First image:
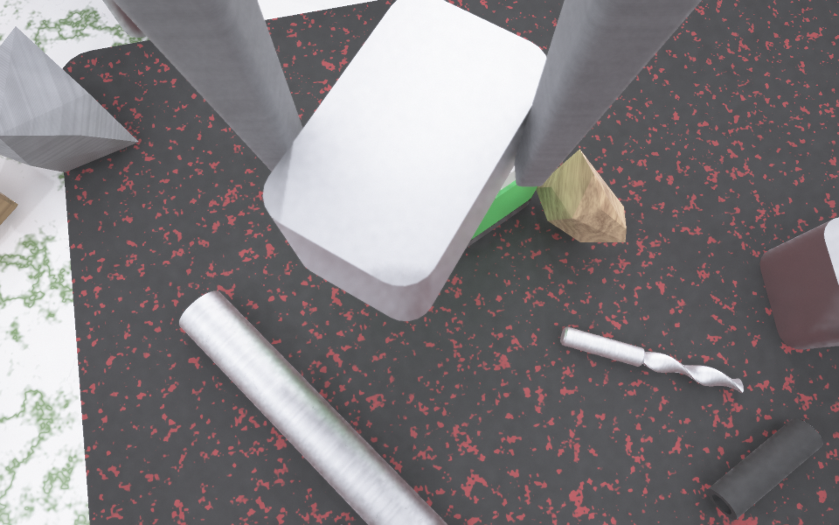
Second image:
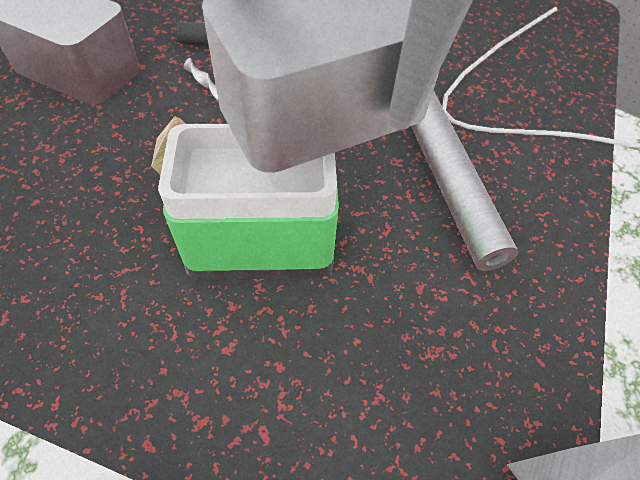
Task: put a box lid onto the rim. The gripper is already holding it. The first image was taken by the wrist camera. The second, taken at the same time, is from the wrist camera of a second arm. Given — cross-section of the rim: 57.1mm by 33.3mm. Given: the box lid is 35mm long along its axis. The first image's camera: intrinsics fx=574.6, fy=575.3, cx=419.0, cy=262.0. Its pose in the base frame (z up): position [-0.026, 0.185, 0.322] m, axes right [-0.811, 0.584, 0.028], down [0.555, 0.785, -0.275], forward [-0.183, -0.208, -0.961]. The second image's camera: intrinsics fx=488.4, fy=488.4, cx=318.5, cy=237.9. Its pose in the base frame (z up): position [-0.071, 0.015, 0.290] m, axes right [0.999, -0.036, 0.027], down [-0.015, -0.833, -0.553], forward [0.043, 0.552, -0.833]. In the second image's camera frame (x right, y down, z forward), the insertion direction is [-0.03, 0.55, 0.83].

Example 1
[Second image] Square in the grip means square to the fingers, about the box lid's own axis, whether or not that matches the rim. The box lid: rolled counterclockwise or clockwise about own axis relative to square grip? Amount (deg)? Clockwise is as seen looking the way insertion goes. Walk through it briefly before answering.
Across its bottom, its midline runs from (233, 135) to (404, 81)
Square in the fingers, that would run from (267, 167) to (370, 56)
So it's rolled about 31° clockwise
Final answer: clockwise, 31°
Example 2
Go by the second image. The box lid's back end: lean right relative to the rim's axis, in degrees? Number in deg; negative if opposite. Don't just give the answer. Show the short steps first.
Bottom at (323, 107)
30 mm back along its center line: (328, 24)
If it were straight, that would be at (327, 22)
The difference has a component of 1.3 px right
At about 3.63 px/mm, that's 1.3 / 3.63 = 0.4 mm
Its back end leans asin(0.4 / 30) = 1° that way, so its bottom points left
Final answer: 1
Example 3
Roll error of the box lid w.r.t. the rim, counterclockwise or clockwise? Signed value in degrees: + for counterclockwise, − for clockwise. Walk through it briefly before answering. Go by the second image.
Across its bottom, its midline runs from (233, 135) to (404, 81)
Matched to the rim, that would run from (227, 106) to (417, 107)
So it's rolled about 24° counterclockwise
Final answer: 24
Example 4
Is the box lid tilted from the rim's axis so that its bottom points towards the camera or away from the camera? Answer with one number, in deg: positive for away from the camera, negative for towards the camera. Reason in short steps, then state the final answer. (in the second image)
Bottom at (323, 107)
30 mm back along its center line: (328, 24)
If it were straight, that would be at (327, 22)
The difference has a component of 2.0 px towards the camera
At about 2.17 px/mm, that's 2.0 / 2.17 = 0.9 mm
Its back end leans asin(0.9 / 30) = 2° that way, so its bottom points away from the camera
Final answer: 2
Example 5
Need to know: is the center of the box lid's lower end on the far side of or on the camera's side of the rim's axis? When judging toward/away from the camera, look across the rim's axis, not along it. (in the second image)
far side
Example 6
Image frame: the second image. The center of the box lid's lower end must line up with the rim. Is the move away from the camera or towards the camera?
towards
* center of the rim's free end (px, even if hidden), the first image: (459, 141)
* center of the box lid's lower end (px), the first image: (413, 195)
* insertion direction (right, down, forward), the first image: [-0.03, 0.28, 0.96]
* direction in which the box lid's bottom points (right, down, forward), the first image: [0.00, 0.29, 0.96]
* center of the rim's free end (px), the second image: (249, 158)
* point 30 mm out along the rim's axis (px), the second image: (240, 85)
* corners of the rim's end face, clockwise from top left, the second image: (170, 124), (332, 123), (337, 196), (156, 199)
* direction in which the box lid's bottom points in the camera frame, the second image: [-0.04, 0.53, 0.85]
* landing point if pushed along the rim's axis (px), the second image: (322, 136)
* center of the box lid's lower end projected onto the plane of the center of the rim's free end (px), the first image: (412, 213)
